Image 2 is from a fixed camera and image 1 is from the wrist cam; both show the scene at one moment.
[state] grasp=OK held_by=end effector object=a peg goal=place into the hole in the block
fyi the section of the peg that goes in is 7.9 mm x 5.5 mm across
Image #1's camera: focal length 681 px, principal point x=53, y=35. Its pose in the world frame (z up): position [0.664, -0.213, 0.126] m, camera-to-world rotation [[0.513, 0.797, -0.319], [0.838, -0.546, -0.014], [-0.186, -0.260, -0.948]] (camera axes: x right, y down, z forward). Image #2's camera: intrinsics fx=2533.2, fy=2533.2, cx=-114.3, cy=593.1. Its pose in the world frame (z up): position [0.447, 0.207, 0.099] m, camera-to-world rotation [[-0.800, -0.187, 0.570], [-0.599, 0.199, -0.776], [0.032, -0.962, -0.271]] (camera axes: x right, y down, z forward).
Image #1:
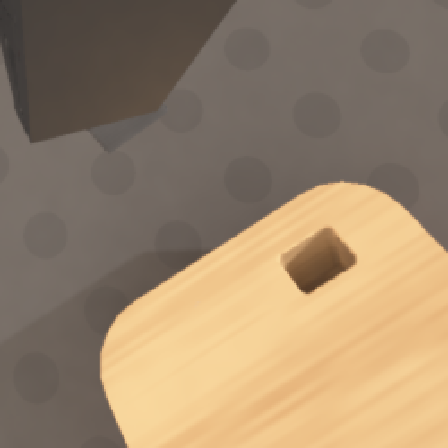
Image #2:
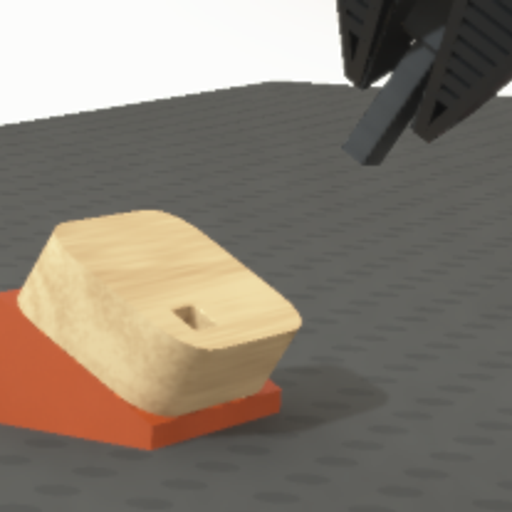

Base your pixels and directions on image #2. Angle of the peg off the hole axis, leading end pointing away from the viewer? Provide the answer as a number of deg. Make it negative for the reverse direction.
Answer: -3

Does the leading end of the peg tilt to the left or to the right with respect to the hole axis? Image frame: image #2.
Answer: left

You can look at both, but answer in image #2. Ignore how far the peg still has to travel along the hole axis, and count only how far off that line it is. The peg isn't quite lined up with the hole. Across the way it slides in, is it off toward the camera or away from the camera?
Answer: away

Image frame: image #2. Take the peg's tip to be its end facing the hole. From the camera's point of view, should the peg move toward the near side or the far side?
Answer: Toward the near side.
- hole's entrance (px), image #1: x=316, y=259
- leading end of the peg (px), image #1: x=127, y=115
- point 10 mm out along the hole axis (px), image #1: x=304, y=227
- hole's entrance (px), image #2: x=194, y=317
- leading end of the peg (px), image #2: x=360, y=156
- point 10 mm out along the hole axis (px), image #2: x=221, y=273
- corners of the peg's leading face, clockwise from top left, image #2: x=339, y=147, x=358, y=147, x=380, y=165, x=362, y=165
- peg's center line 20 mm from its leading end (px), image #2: x=424, y=62
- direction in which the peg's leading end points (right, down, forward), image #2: [-0.48, 0.74, 0.47]
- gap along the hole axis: 39.4 mm
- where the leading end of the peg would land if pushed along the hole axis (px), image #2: x=252, y=332
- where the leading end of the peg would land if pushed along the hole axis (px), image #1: x=219, y=262

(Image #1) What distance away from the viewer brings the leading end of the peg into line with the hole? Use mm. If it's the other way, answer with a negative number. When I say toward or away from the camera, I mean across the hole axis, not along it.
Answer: -5.2

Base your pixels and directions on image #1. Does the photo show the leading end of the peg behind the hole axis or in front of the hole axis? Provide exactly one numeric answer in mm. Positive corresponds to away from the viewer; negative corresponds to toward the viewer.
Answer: 5.2
